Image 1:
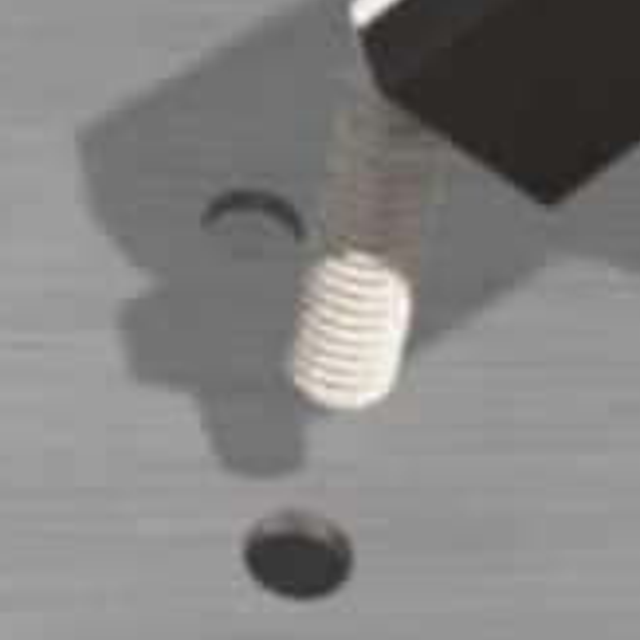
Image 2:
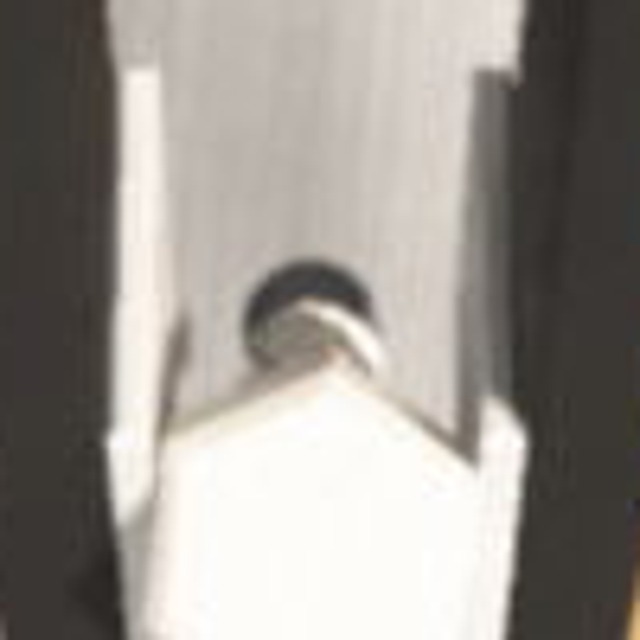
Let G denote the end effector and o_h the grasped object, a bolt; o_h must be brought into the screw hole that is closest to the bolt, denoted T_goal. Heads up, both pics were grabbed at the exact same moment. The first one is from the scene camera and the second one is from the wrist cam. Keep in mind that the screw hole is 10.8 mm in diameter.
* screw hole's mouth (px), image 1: (298, 554)
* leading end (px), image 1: (341, 368)
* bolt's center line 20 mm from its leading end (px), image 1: (375, 216)
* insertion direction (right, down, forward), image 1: [-0.17, 0.70, 0.69]
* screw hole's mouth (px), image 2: (310, 330)
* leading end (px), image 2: (309, 374)
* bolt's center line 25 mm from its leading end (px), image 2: (310, 426)
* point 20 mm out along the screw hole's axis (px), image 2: (310, 362)
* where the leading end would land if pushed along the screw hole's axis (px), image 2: (309, 328)
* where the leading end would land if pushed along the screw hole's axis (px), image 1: (299, 554)
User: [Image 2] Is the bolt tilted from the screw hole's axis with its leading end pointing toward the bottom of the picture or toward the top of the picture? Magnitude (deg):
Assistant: 0°
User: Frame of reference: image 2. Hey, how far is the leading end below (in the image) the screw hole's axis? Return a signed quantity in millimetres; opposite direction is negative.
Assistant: -0.1
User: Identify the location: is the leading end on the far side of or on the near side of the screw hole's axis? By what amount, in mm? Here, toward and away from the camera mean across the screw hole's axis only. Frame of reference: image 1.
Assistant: 0.1 mm to the far side
